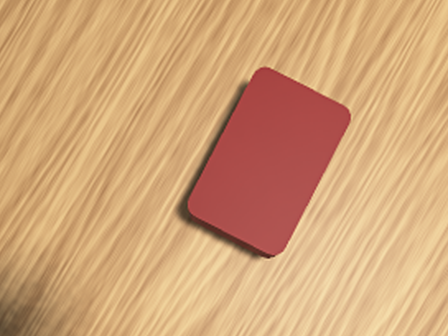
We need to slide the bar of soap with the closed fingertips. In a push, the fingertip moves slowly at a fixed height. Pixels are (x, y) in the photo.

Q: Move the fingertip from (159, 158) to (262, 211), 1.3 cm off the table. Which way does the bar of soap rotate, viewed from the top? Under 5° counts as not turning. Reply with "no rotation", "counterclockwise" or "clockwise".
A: counterclockwise
